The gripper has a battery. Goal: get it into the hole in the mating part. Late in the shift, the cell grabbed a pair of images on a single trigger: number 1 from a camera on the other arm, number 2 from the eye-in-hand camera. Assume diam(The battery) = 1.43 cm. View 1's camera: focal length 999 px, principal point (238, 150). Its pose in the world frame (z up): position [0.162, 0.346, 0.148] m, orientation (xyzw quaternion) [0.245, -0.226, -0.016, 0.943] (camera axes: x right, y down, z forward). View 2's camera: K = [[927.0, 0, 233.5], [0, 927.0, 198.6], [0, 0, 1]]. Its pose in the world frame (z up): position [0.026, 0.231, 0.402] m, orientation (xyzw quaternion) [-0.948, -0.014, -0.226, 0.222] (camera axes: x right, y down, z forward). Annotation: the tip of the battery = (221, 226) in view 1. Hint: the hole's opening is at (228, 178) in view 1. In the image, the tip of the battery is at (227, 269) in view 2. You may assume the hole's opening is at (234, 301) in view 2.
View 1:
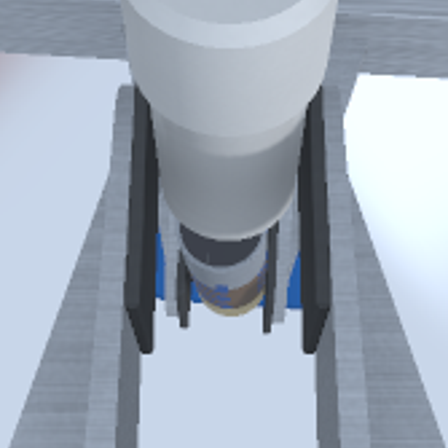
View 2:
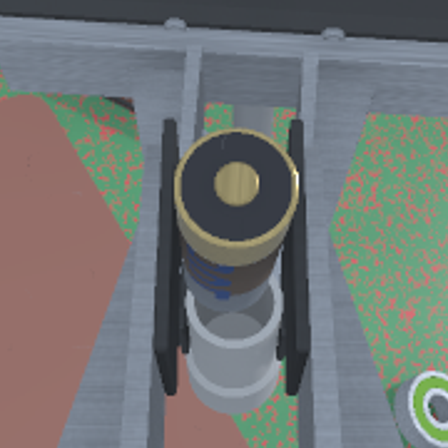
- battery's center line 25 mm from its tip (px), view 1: (227, 257)
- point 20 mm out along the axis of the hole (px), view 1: (228, 234)
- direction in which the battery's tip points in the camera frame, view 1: [-0.03, -0.30, -0.95]
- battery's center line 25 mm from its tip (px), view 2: (231, 235)
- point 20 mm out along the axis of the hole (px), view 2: (234, 262)
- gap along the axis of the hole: 21.6 mm
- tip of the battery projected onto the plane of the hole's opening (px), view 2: (227, 311)
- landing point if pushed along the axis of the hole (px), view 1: (220, 164)
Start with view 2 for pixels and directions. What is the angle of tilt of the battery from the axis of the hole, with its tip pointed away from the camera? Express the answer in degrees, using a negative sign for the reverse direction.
+10
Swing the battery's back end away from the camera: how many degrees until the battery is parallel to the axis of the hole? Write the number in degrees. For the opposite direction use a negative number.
+10
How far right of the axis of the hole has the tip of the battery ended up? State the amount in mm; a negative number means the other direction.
-1.3
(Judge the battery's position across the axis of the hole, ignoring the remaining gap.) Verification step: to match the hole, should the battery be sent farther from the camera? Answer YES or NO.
YES
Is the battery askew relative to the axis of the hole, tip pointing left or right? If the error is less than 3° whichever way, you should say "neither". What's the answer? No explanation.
neither
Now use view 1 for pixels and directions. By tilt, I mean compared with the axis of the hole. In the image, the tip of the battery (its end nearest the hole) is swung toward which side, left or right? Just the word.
left
